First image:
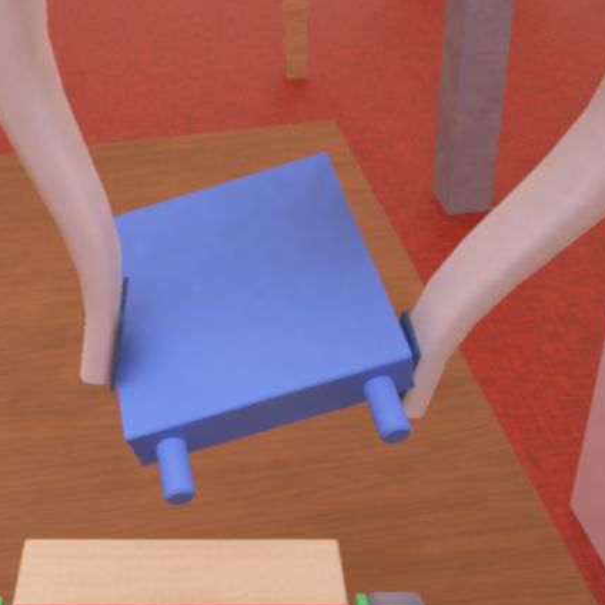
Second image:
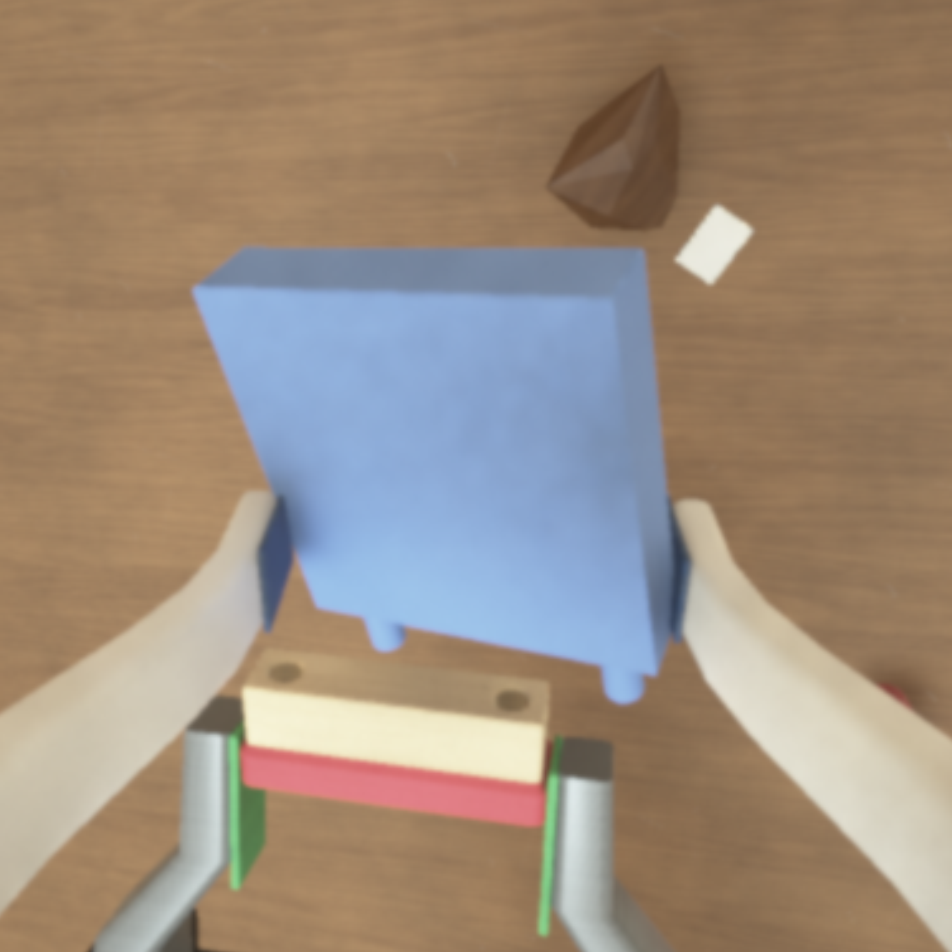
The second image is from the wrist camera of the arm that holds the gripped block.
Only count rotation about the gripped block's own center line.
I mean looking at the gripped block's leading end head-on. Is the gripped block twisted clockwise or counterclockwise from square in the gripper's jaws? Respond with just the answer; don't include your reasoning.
Counterclockwise

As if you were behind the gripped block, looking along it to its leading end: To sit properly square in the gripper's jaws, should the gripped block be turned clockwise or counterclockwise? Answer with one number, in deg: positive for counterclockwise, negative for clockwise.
23

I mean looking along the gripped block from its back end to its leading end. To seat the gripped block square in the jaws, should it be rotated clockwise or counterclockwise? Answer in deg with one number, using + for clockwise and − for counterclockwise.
-23

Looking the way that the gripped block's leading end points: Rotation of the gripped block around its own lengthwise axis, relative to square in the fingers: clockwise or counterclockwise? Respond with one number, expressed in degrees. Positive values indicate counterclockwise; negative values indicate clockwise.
-23
